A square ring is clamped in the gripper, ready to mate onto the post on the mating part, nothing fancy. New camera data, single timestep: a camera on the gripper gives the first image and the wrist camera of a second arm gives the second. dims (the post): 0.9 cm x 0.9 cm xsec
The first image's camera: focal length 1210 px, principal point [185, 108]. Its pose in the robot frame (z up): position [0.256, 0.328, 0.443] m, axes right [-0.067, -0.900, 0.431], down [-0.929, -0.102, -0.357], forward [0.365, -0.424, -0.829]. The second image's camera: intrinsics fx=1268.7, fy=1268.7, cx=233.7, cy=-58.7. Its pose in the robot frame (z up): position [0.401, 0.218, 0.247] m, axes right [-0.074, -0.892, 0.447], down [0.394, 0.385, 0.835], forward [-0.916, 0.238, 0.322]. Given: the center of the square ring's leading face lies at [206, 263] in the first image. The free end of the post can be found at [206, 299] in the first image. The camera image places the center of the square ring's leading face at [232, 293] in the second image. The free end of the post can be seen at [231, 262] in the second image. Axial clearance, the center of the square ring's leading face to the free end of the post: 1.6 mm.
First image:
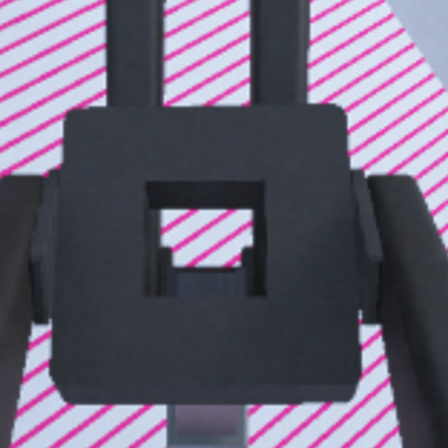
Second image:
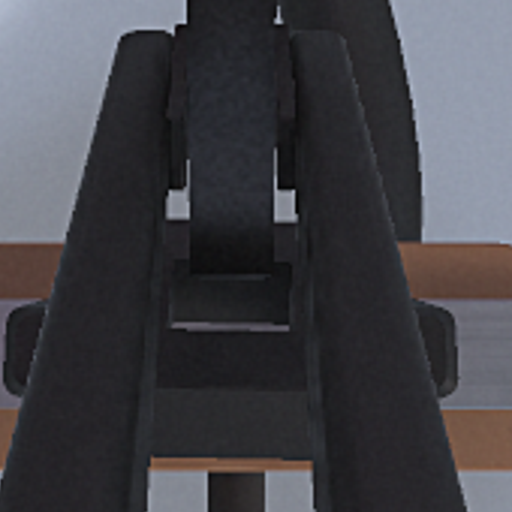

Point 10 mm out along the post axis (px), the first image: [206, 272]
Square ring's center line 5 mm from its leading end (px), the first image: [205, 248]
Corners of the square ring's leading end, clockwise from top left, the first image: [73, 138], [341, 135], [356, 404], [58, 405]
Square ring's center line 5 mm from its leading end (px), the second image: [230, 333]
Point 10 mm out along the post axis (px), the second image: [231, 338]
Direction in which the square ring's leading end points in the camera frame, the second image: [0.03, -0.95, -0.30]
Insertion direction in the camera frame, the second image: [0.00, -0.95, -0.32]
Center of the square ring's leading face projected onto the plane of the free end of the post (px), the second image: [232, 281]
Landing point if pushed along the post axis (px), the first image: [206, 268]
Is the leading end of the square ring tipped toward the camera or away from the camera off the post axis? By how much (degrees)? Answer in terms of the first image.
Toward, 1°
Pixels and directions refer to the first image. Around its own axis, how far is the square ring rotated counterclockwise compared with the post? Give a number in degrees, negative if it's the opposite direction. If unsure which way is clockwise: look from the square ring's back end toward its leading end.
0
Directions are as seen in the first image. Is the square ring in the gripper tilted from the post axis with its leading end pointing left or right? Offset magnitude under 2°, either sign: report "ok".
ok
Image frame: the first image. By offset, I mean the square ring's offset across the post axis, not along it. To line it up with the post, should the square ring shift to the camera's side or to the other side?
the camera's side
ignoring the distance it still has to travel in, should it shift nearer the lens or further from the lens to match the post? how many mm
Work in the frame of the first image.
nearer the lens, 3.7 mm
